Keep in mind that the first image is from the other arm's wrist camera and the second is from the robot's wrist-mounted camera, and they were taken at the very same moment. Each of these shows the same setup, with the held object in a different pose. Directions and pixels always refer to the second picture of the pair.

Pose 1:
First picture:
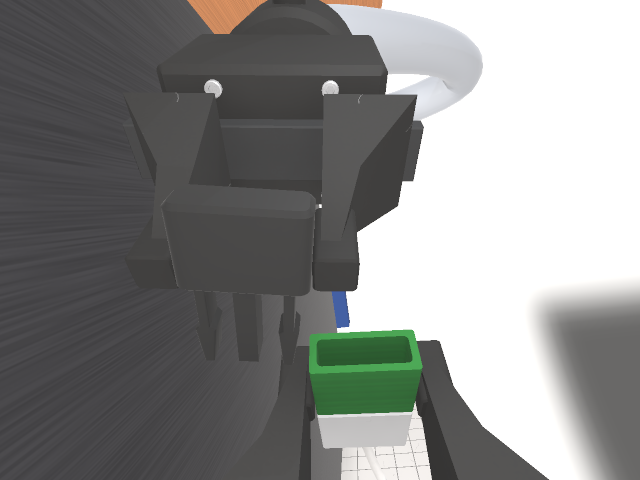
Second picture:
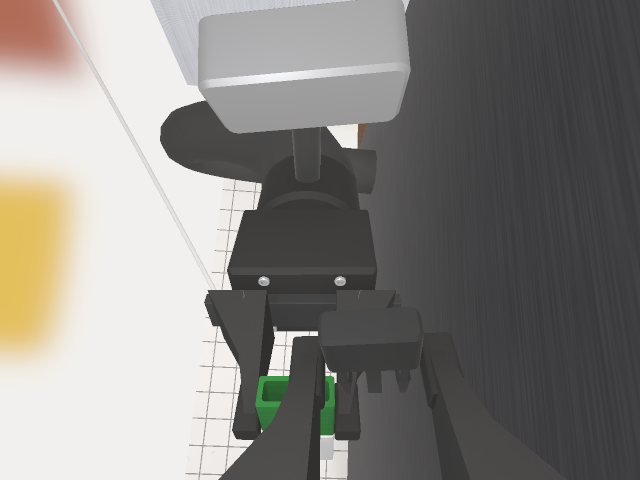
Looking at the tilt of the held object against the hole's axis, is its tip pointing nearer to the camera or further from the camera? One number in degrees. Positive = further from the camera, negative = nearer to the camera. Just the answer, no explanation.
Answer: 8
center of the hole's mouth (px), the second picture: x=295, y=391
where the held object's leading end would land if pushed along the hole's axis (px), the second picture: x=373, y=388

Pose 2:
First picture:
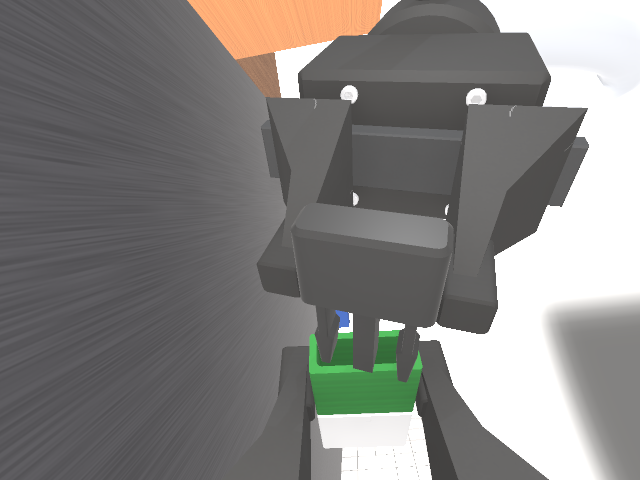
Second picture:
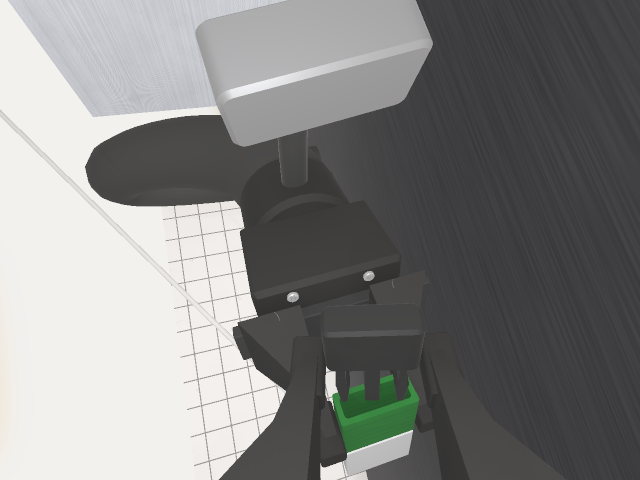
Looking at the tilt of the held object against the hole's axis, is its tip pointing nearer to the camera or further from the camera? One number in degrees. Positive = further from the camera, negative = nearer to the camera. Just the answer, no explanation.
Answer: 1
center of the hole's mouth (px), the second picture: x=375, y=397
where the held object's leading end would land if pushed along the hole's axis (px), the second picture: x=371, y=391

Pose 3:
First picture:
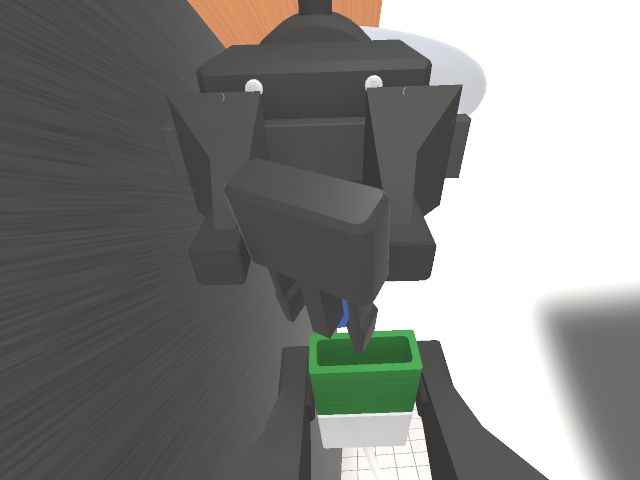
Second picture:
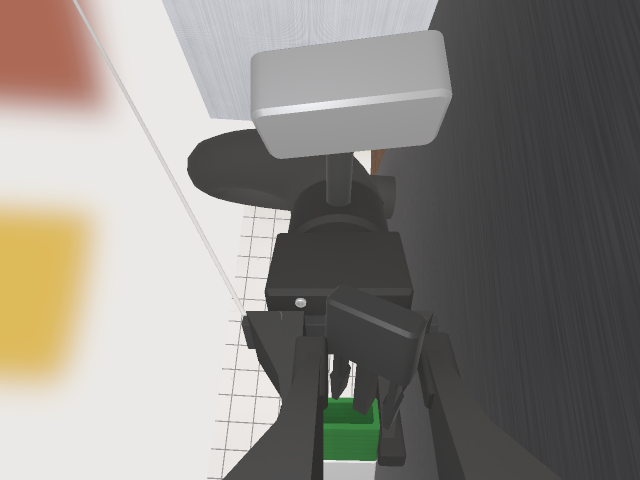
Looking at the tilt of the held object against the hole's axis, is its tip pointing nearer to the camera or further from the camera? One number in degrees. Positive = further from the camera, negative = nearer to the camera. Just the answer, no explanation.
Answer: -6
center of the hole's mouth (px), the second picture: x=339, y=412
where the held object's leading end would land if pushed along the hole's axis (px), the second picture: x=362, y=419

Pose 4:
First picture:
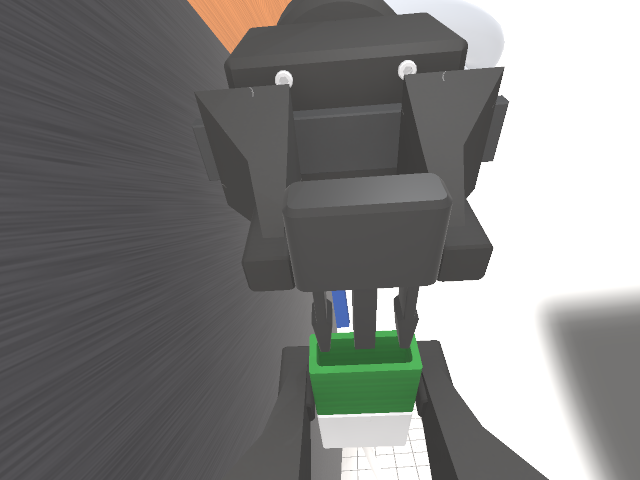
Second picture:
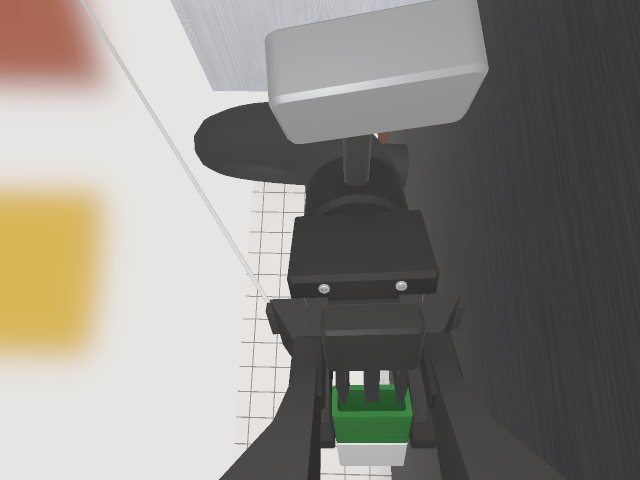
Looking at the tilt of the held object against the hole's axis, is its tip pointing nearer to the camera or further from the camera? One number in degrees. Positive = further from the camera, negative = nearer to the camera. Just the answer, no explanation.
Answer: 0
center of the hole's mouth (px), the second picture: x=371, y=400
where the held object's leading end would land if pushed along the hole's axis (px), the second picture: x=371, y=400
